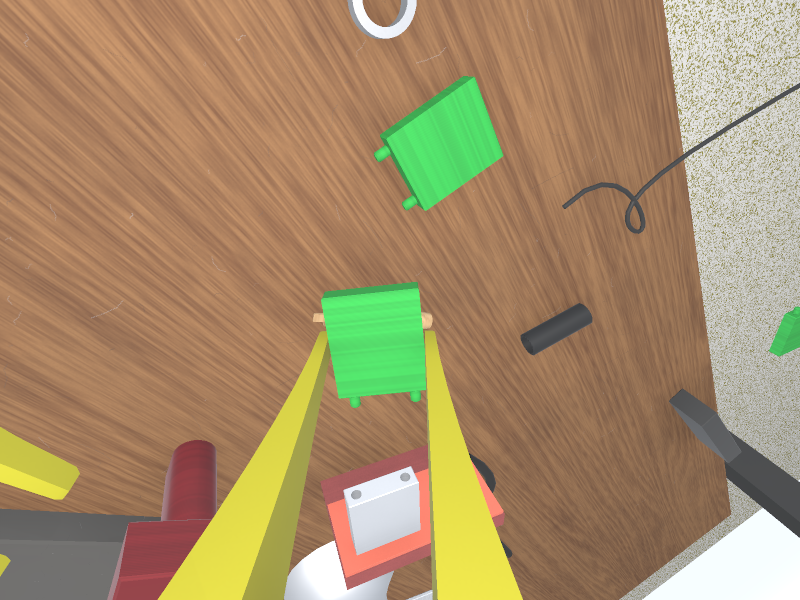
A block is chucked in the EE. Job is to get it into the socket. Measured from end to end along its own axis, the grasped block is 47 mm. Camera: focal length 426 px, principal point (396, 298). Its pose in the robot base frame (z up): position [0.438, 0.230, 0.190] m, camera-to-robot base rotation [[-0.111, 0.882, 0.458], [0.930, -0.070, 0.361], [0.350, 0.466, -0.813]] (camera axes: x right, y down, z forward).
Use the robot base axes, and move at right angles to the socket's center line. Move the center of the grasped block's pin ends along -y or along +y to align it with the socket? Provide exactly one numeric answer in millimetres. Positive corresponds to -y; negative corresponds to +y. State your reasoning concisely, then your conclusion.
Move right ≈ -5.2 mm, along [-0.16, 0.95, 0.25]
Move to the far side ≈ 1.9 mm, along [-0.04, 0.25, -0.97]
y: -5.2 × 0.95 + 1.9 × 0.25 = -4.5 mm
Answer: 4.5
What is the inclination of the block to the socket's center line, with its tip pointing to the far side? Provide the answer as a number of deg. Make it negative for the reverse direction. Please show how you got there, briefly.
If it were straight, the block would be seen about 46° from end-on
It's seen about 57° from end-on
Its rear end leans 57 - 46 = 11° to the far side, so its tip points to the near side
Answer: -11
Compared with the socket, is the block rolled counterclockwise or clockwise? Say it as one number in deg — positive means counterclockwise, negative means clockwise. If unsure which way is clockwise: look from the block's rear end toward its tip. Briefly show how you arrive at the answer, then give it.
Across its tip, its midline runs from (350, 406) to (421, 399)
Matched to the socket, that would run from (351, 412) to (418, 393)
So it's rolled about 19° clockwise
Answer: -19
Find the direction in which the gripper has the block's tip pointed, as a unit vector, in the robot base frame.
[0.97, 0.16, 0.20]
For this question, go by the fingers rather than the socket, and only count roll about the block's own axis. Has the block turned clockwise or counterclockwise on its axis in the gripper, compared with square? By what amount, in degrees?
counterclockwise, 2°
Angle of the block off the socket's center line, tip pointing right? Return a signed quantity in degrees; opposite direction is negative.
3
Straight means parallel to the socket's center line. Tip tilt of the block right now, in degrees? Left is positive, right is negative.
-3°
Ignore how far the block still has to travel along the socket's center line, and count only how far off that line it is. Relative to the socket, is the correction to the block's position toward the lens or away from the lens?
Away from the lens
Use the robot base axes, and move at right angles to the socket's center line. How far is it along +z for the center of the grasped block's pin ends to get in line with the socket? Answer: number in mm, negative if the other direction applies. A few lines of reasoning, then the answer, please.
Move right ≈ -5.2 mm, along [-0.16, 0.95, 0.25]
Move to the far side ≈ 1.9 mm, along [-0.04, 0.25, -0.97]
z: -5.2 × 0.25 + 1.9 × -0.97 = -3.1 mm
Answer: -3.1
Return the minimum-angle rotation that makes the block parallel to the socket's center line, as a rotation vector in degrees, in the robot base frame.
[-2, 12, 0]
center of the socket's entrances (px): (381, 485)
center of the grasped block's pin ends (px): (385, 402)
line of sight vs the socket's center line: 36°
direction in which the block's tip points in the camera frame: [0.11, 0.94, 0.33]
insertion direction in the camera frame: [0.05, 0.86, 0.51]
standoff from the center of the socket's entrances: 52.9 mm
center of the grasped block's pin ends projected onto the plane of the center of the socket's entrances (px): (392, 488)
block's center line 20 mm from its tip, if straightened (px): (382, 362)
